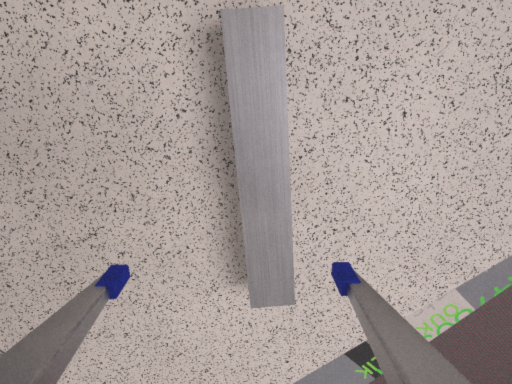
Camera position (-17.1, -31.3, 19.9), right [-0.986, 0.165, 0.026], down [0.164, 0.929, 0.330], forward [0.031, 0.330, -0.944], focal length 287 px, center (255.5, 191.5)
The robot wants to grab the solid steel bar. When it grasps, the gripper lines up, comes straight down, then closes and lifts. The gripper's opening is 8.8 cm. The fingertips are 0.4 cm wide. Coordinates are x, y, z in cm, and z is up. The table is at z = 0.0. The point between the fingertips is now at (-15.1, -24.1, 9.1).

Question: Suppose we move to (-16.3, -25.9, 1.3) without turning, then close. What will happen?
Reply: It's held firmly, and lifts cleanly.

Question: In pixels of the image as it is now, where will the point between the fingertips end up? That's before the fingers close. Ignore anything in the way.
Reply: (251, 177)

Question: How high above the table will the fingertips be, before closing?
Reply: 1.3 cm

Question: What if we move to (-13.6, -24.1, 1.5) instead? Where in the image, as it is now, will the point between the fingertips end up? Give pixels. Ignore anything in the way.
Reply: (215, 208)

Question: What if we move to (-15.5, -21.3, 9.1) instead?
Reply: (252, 318)

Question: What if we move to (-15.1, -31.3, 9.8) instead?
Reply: (189, 101)

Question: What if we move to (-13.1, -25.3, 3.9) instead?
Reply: (199, 207)

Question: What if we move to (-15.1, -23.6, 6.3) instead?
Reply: (236, 246)

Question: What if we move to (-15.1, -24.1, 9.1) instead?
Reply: (231, 269)

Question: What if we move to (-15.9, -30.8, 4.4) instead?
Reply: (227, 105)

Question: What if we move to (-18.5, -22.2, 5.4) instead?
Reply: (299, 250)
